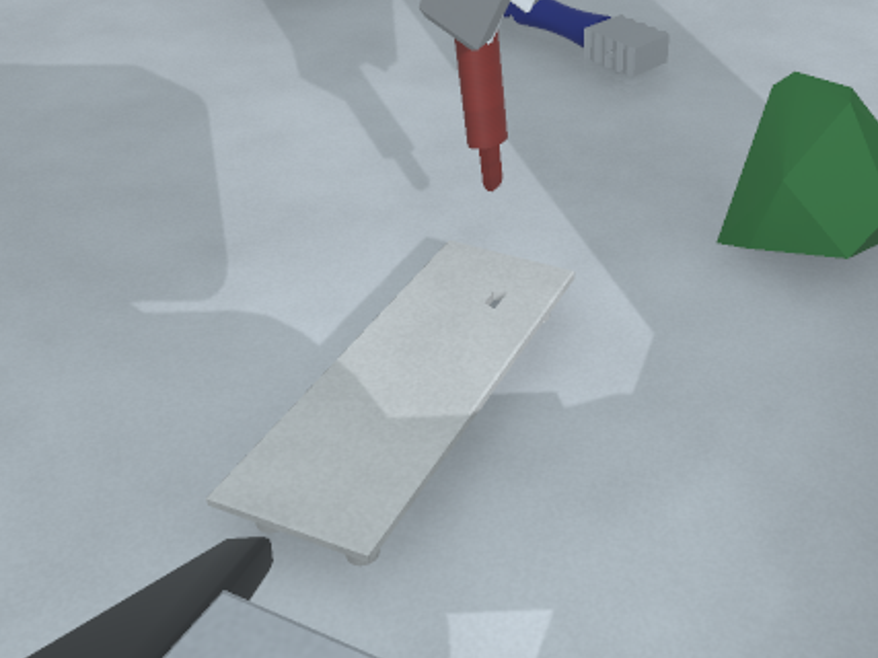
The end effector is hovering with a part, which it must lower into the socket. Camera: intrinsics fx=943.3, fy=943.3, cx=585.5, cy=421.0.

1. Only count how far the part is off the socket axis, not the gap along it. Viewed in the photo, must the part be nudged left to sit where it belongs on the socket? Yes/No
Yes
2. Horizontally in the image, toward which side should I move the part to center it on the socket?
The left.
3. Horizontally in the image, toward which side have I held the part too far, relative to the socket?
The right.
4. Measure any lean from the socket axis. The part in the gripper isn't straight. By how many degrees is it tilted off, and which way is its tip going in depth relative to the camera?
10°, tip toward the camera
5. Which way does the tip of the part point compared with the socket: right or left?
Right
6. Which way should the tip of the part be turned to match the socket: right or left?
Left
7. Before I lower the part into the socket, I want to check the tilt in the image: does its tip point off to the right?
Yes
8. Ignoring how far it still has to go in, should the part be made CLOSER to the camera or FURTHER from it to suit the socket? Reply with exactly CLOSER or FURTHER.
CLOSER
